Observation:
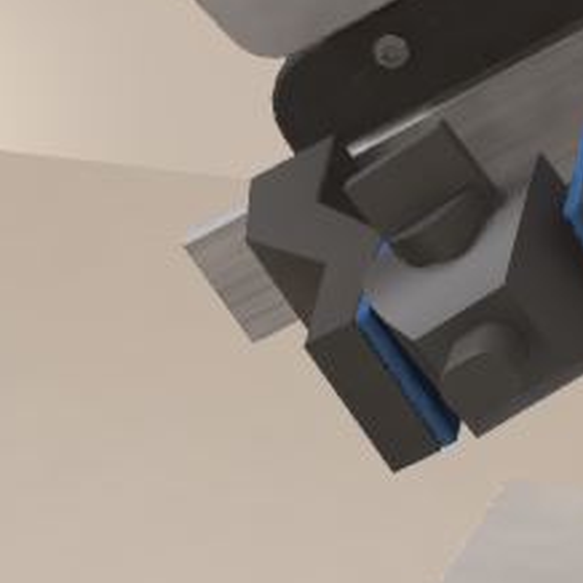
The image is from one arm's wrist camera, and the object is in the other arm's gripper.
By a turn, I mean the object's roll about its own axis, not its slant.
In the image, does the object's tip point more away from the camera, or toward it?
Toward
